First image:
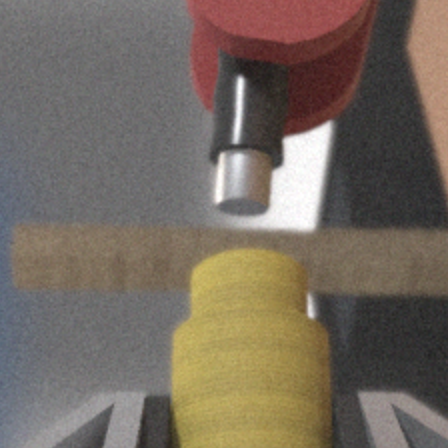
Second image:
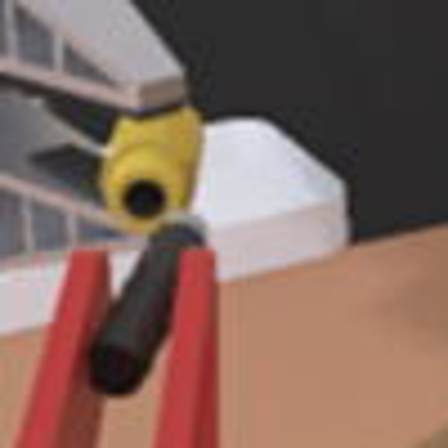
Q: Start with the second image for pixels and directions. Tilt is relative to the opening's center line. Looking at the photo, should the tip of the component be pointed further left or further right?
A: It should be pointed further left.

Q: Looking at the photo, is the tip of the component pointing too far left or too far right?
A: It's pointing too far right.

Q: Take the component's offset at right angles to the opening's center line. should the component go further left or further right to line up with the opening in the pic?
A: further left

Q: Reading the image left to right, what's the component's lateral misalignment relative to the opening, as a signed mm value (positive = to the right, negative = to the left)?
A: +6.4 mm

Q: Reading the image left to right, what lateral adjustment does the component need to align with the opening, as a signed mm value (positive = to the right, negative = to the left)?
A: -6.4 mm

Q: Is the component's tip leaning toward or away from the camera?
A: It's leaning toward the camera.

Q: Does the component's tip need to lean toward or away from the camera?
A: It needs to lean away from the camera.

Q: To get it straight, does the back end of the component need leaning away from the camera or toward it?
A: Toward the camera

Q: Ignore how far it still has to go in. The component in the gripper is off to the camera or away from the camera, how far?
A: To the camera, 2.0 mm.

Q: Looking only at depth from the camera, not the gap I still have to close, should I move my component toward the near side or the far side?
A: Toward the far side.

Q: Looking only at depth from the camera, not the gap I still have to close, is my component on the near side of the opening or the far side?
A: It's on the near side.
